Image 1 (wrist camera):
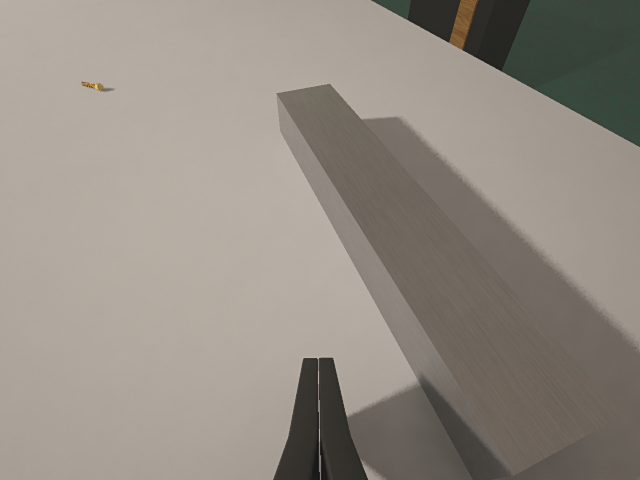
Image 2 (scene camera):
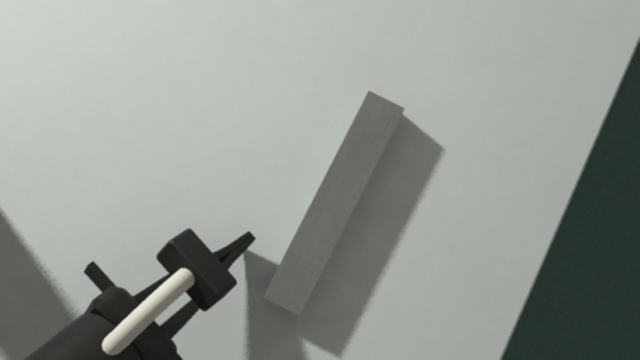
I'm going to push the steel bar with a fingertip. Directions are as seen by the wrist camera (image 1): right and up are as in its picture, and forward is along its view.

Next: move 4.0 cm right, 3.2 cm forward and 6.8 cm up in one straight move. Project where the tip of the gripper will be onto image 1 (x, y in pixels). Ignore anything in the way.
[425, 174]

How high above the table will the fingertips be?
3.1 cm

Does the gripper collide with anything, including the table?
Yes.
